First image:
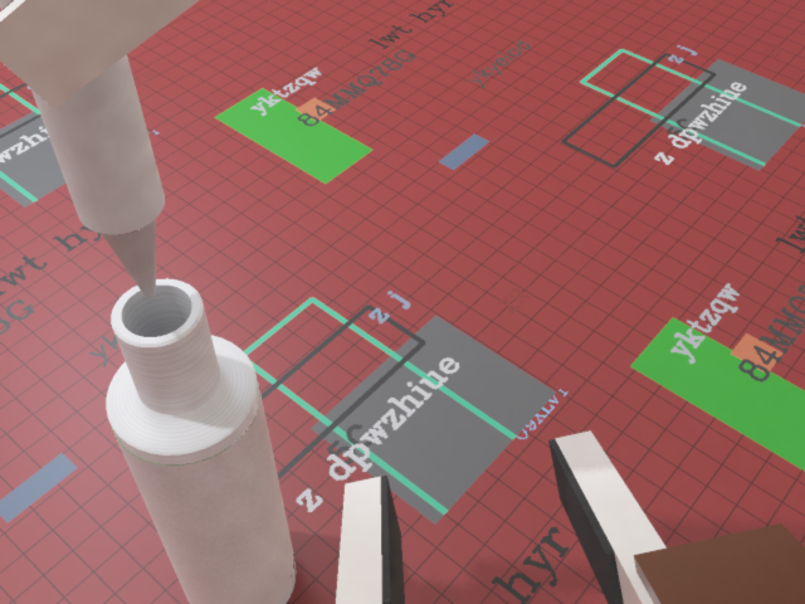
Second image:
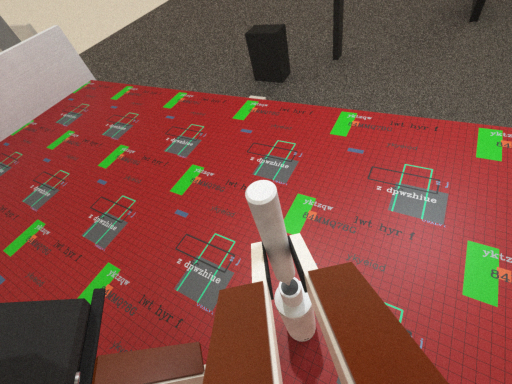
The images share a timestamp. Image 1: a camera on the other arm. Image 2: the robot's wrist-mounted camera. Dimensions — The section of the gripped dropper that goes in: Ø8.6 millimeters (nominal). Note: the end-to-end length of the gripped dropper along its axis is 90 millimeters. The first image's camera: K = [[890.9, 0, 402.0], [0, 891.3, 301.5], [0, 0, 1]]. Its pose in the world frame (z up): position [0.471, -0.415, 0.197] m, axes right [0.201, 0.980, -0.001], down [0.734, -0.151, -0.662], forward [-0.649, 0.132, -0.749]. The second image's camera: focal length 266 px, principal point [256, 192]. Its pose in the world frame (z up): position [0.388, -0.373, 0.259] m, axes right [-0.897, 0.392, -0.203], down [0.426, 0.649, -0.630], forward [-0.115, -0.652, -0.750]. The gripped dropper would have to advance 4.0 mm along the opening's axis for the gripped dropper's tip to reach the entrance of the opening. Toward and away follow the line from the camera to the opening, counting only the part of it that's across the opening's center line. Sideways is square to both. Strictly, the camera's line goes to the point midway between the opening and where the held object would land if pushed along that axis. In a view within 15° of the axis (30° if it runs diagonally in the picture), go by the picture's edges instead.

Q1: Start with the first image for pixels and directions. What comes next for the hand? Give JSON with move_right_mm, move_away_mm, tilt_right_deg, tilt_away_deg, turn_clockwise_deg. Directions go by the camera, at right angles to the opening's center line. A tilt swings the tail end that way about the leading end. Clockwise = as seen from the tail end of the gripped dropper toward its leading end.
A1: {"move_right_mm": 0.2, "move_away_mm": 0.1, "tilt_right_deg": 0, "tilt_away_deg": 0, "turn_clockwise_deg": 0}
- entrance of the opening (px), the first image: [156, 310]
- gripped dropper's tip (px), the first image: [150, 294]
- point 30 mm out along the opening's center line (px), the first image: [108, 156]
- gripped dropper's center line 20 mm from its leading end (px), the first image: [118, 193]
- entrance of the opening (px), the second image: [289, 286]
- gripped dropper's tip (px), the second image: [288, 284]
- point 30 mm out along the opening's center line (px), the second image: [283, 266]
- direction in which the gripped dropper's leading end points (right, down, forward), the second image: [0.20, 0.63, 0.75]
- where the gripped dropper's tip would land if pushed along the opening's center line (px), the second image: [289, 286]
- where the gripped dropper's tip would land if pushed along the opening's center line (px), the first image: [155, 311]
